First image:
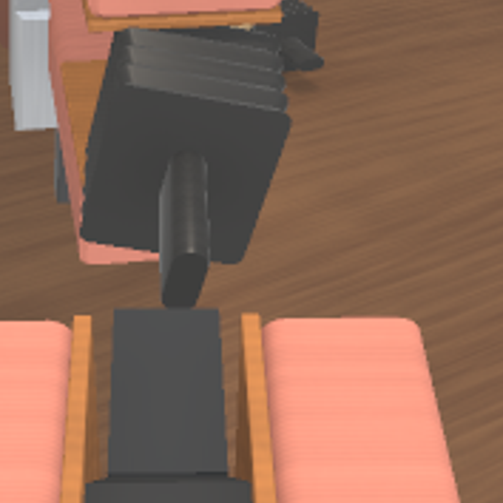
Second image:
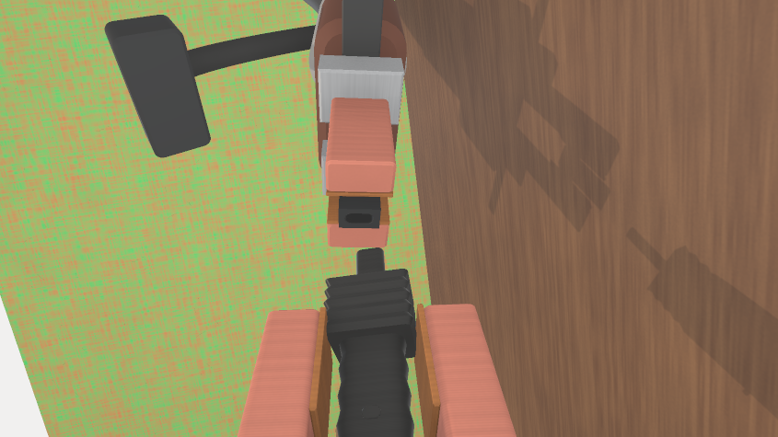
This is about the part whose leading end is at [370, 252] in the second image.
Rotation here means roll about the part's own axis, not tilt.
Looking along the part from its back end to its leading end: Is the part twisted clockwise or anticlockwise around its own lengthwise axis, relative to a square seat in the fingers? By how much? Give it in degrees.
Anticlockwise, 9°
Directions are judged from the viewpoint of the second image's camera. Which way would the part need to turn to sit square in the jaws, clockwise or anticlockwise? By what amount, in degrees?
Clockwise, 9°
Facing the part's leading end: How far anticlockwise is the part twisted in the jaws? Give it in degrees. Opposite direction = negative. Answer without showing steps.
-9
